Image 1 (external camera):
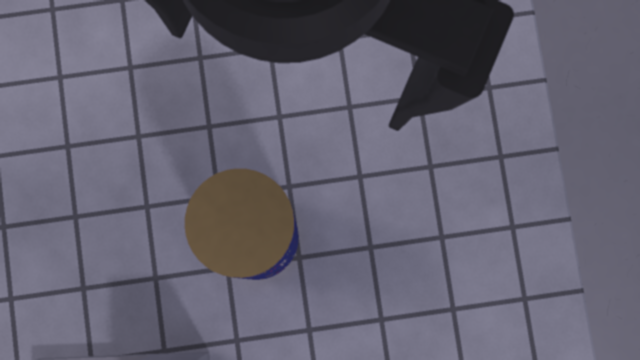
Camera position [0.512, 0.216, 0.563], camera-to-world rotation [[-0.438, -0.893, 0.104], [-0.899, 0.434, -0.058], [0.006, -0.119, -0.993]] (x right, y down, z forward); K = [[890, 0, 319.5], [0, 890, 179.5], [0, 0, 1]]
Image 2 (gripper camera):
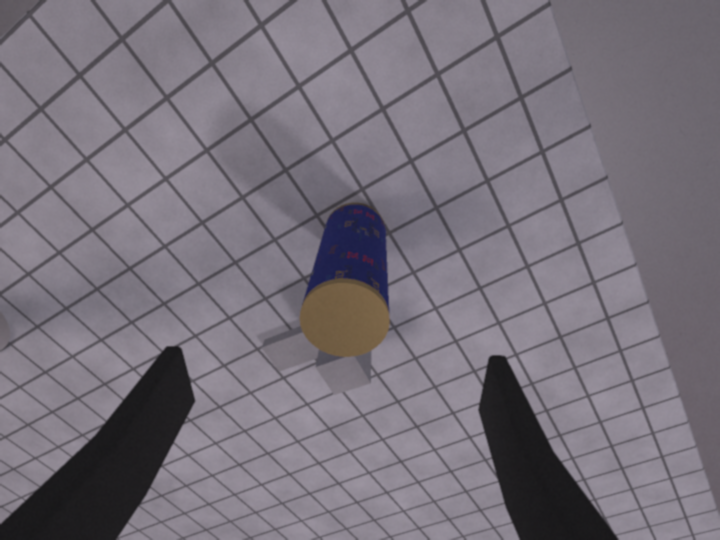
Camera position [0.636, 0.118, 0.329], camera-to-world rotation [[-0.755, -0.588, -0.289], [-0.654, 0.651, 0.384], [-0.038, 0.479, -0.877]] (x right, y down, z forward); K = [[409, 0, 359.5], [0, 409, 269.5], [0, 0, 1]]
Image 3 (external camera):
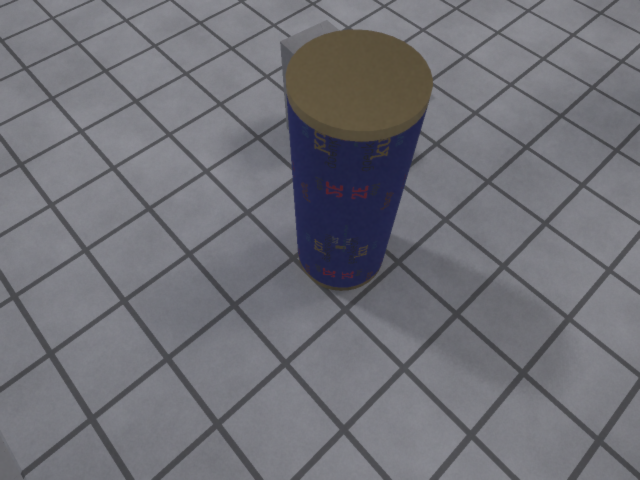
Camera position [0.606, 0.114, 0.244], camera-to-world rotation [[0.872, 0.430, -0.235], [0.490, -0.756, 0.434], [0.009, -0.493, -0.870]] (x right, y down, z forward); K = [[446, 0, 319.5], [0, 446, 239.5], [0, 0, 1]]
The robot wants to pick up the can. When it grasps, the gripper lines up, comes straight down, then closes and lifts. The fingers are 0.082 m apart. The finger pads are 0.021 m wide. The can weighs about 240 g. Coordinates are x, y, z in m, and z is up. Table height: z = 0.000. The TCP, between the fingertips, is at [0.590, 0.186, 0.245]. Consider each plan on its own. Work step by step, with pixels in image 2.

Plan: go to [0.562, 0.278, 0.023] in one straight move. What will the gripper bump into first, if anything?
Path of the gripper's tip: [334, 380] to [315, 271]
Height above the table: 0.245 m to 0.023 m
After 0.130 m, a finger hits the can at [388, 310].
Answer: The can

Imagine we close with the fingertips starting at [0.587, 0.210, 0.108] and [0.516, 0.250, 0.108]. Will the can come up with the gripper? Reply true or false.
Open fingertips: [334, 240] and [376, 344]
Their height above the table: 0.108 m
Way in: clear.
The fingers overlap it by 0.026 m from their tips.
Width at the pads: 0.052 m
Once gripped, the pads press on it head-on.
Weight: about 240 g
Center of mass: [351, 267], 0.007 m horizontally from the middle of where it's gripped
The pads can hold that.
Answer: true

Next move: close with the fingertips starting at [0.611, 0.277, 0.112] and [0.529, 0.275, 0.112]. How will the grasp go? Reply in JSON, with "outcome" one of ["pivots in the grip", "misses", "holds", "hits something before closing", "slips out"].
Open fingertips: [237, 292] and [338, 358]
Their height above the table: 0.112 m
Way in: clear.
Between the pads: nothing. They close 0.003 m to the side of it.
Answer: {"outcome": "misses"}
